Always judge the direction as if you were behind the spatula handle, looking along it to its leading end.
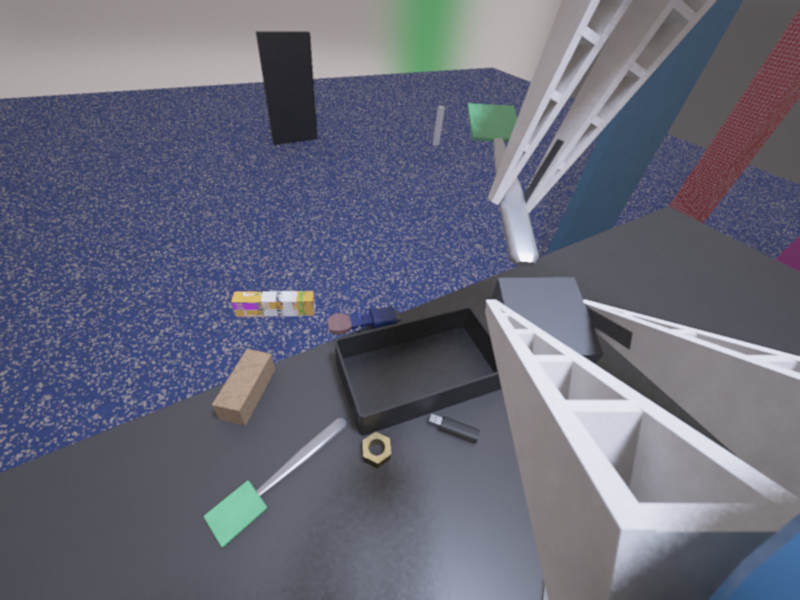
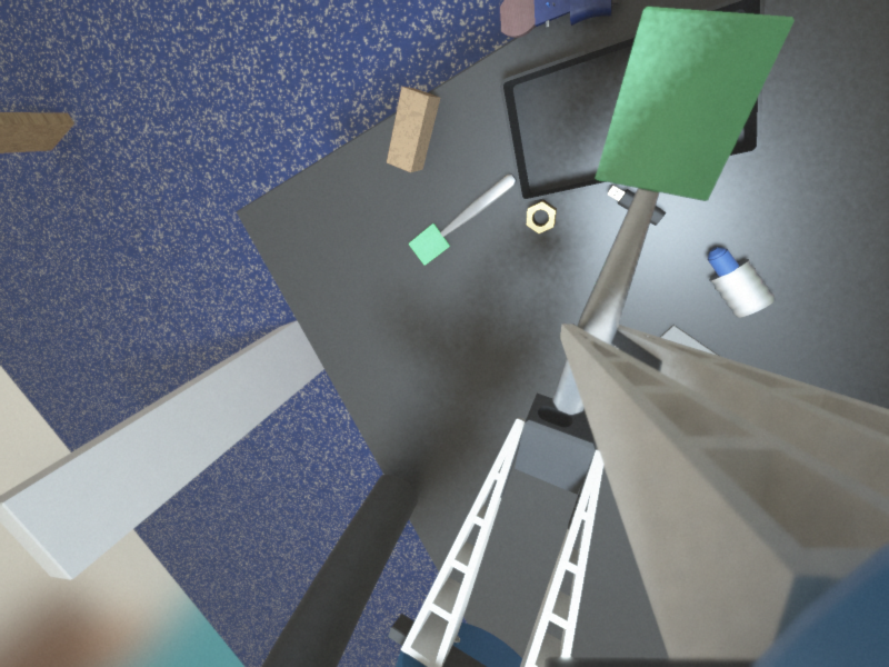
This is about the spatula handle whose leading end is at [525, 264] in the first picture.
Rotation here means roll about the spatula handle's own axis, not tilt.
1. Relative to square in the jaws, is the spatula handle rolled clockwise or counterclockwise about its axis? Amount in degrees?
Clockwise, 25 degrees
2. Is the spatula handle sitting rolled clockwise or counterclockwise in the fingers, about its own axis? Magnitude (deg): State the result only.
Clockwise, 25 degrees
